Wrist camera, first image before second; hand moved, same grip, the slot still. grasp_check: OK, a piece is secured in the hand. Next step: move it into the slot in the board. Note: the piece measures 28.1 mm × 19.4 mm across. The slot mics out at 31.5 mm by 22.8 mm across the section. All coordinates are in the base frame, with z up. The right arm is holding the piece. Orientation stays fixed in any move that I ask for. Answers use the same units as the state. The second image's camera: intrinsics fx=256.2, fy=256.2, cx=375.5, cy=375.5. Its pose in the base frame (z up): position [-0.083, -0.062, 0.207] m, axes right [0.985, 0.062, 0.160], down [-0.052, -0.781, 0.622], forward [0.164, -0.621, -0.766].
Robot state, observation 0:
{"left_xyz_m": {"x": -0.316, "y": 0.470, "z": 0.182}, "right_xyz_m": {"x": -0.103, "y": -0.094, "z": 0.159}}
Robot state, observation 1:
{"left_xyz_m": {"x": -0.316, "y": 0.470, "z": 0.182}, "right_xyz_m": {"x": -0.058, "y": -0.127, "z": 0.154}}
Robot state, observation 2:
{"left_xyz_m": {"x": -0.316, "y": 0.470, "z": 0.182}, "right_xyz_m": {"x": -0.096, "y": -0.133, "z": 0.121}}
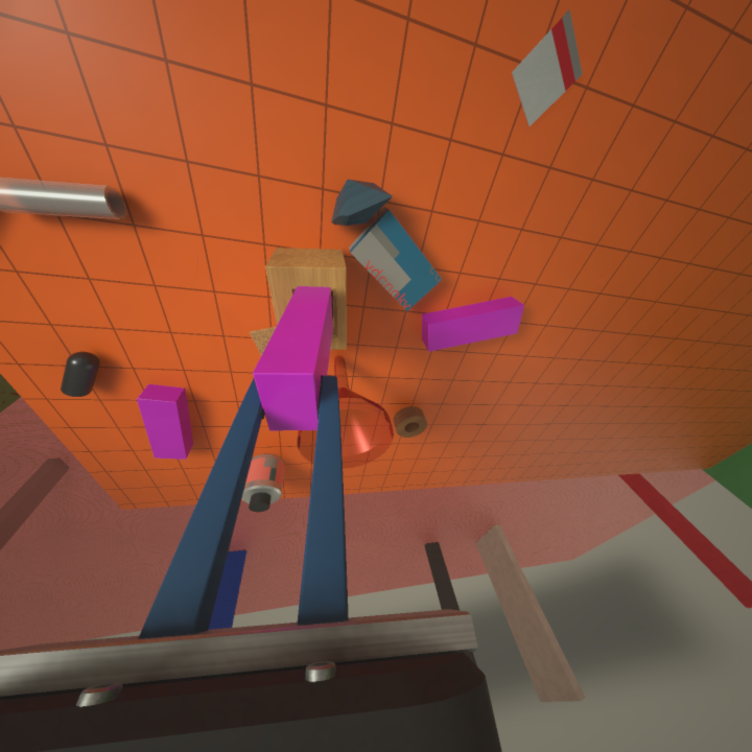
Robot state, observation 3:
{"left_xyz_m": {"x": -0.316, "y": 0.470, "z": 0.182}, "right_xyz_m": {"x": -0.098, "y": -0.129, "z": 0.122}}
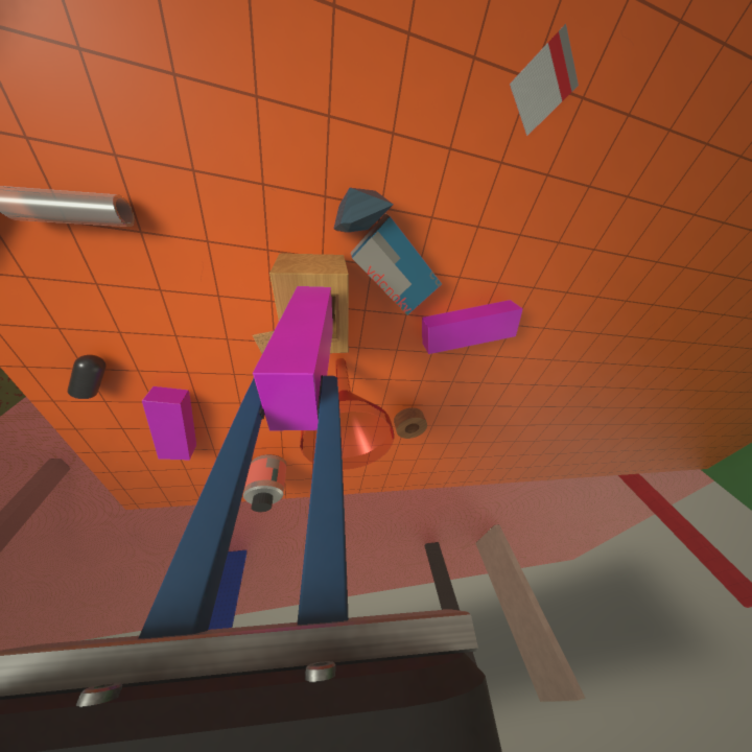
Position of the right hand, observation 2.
{"x": -0.096, "y": -0.133, "z": 0.121}
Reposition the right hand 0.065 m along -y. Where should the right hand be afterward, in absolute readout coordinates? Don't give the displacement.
{"x": -0.098, "y": -0.194, "z": 0.122}
